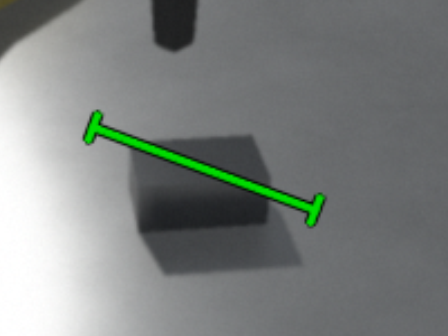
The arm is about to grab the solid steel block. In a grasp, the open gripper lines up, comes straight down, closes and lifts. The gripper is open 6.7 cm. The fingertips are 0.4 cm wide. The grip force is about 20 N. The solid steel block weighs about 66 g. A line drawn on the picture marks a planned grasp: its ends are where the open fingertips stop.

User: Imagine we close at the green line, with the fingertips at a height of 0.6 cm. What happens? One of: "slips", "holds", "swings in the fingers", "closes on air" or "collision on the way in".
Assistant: slips
